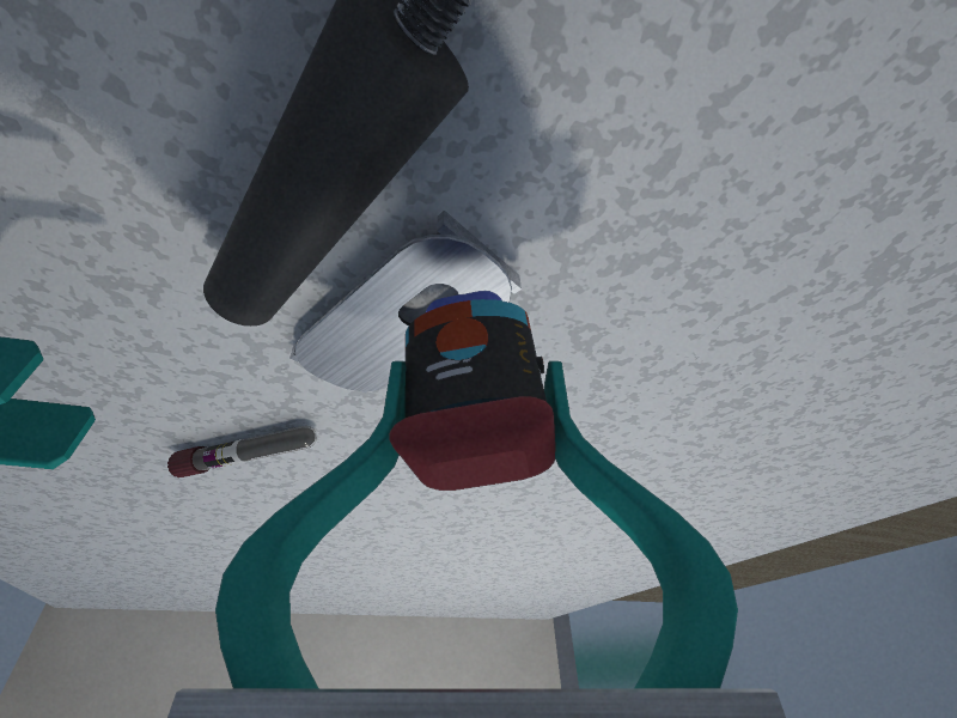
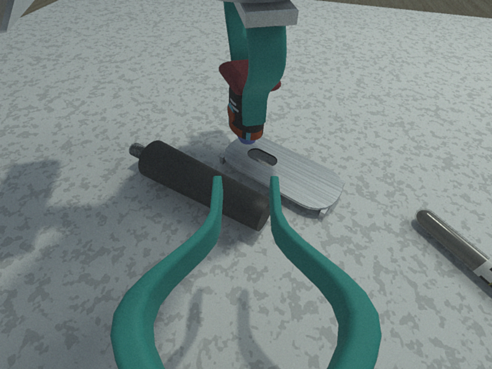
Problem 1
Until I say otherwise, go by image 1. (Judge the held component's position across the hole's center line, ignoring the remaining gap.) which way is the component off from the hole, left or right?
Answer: right

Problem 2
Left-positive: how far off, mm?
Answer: -11.1 mm

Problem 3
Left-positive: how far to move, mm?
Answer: 11.1 mm

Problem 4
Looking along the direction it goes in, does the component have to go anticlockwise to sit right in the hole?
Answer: Yes

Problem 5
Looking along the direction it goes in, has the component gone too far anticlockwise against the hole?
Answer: No

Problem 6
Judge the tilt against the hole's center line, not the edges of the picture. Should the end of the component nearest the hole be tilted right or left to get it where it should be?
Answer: right

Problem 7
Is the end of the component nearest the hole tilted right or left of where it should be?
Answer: left

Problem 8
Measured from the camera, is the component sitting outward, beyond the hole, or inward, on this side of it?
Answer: Inward

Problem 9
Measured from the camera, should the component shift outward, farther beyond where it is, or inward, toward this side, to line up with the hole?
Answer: Outward

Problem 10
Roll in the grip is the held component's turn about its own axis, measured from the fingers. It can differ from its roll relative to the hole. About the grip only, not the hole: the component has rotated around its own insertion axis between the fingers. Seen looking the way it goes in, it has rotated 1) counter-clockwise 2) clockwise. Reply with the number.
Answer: 1

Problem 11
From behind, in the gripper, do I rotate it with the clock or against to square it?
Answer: with

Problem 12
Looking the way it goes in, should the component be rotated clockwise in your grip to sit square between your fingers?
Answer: Yes
